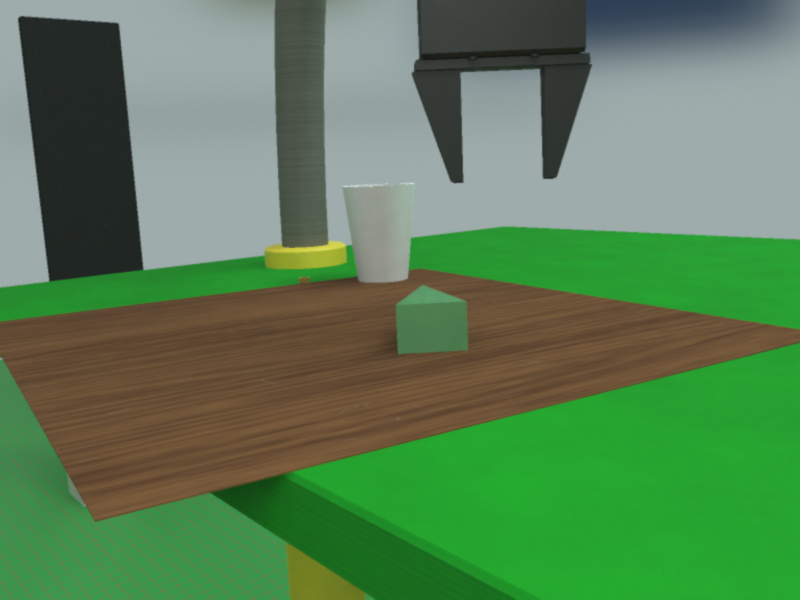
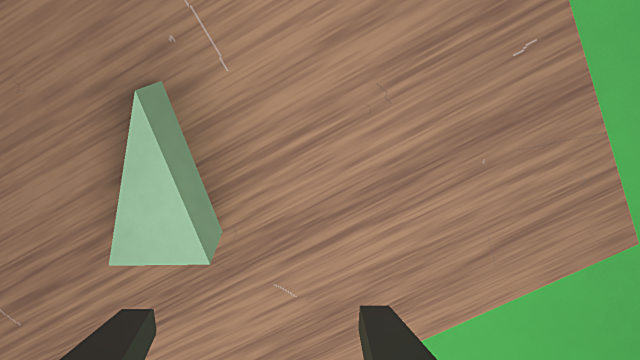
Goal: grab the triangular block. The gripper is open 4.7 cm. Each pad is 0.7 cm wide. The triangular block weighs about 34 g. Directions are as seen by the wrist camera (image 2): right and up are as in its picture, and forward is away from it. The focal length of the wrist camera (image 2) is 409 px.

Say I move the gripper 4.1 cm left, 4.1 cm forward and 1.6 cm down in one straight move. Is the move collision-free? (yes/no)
yes

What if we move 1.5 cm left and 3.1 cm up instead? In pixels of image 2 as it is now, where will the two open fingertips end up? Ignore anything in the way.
(89, 183) and (294, 183)

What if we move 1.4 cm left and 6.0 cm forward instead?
(181, 264) and (306, 263)
